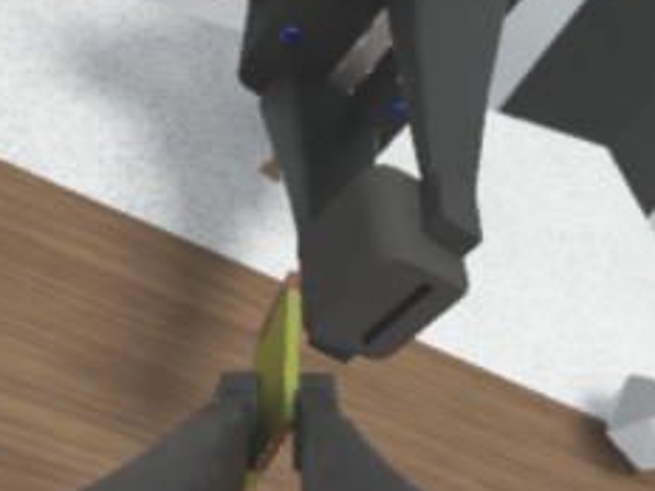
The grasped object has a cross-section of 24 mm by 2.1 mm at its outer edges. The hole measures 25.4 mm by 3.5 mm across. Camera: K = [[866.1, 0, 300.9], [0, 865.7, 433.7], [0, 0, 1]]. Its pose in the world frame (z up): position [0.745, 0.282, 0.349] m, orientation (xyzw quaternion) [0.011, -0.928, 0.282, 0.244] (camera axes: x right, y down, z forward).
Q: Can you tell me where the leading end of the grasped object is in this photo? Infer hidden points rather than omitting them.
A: (274, 311)

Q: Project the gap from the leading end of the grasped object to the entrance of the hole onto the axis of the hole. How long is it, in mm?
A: 21.9 mm

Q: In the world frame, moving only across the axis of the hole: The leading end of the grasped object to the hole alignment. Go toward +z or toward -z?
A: -z

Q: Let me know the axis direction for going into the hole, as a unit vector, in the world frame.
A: [-0.05, -1.00, 0.03]

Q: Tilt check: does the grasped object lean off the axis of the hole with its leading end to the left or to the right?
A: right

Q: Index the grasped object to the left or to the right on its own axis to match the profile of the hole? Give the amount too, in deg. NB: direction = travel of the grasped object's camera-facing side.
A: right, 16°

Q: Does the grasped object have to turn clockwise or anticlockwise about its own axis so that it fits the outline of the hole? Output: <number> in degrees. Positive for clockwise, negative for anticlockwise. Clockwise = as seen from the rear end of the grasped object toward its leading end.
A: 16

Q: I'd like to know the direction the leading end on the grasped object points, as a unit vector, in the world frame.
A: [-0.12, -0.99, 0.07]

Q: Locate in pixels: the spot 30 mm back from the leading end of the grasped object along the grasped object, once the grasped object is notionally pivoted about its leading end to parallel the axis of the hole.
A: (282, 447)

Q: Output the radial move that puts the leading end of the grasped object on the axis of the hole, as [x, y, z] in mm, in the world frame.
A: [-38.3, 1.5, -13.8]

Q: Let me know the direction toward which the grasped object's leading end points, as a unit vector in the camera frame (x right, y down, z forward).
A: [0.02, -0.85, 0.53]

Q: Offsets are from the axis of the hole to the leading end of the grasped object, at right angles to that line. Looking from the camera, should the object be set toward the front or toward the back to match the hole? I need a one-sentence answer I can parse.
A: It should be set toward the back.

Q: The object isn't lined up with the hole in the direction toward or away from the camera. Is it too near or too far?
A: Too near

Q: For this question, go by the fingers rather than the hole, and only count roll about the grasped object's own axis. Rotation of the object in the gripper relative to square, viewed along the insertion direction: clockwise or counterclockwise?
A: Clockwise

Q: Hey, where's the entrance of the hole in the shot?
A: (392, 316)

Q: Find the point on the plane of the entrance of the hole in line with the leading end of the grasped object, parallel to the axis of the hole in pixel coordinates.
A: (269, 227)
